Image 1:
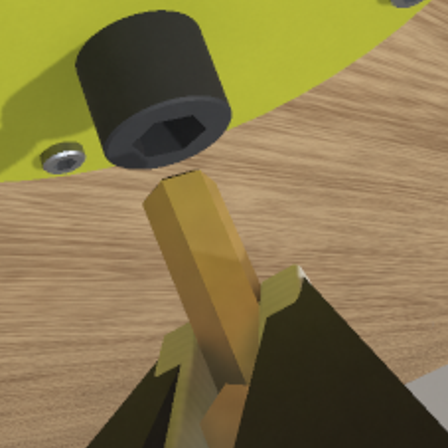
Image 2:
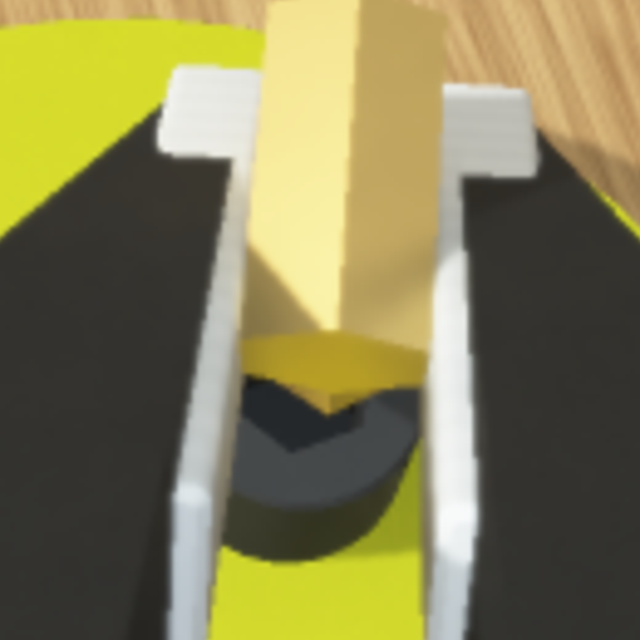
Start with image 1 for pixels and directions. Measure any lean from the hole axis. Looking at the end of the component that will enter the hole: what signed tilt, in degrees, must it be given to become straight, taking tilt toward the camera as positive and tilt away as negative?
5°

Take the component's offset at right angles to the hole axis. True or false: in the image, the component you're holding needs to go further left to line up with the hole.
False

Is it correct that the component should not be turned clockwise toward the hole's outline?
No

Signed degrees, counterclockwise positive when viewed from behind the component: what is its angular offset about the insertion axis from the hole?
+4

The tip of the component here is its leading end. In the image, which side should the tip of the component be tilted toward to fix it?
Right

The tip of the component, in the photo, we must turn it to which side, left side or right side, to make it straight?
right
